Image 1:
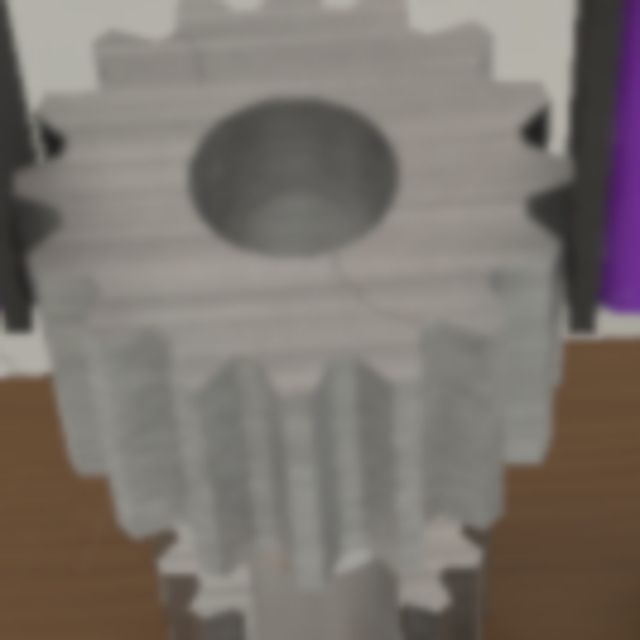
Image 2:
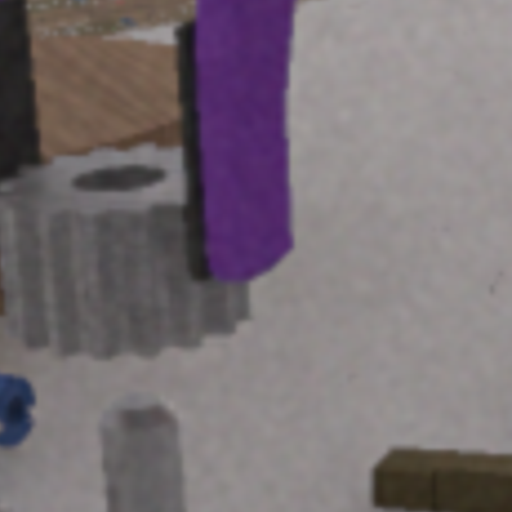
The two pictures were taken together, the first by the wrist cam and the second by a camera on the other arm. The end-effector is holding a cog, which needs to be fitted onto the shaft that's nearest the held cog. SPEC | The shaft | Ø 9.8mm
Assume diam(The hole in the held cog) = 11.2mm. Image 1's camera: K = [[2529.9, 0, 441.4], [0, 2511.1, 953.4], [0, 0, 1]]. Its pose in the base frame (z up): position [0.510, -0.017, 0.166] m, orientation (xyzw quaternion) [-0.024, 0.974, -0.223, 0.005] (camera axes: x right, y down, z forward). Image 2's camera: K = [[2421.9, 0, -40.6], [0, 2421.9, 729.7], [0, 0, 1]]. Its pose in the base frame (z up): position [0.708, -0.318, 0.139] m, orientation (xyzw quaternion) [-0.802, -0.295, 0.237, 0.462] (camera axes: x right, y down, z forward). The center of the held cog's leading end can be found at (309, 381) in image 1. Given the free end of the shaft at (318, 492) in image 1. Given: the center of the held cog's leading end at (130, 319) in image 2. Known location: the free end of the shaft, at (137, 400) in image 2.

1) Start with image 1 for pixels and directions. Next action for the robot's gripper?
It's lined up and straight, so push it straight on.
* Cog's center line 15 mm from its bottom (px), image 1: (295, 202)
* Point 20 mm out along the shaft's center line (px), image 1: (302, 275)
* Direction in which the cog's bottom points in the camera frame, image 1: [0.00, 0.43, 0.90]
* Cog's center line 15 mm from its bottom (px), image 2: (120, 195)
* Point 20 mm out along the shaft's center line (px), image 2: (125, 239)
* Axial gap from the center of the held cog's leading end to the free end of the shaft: 10.4 mm
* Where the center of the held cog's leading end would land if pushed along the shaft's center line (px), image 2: (136, 401)
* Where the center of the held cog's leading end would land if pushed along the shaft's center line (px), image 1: (317, 488)

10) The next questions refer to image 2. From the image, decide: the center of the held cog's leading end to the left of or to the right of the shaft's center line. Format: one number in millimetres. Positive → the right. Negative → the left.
-0.1
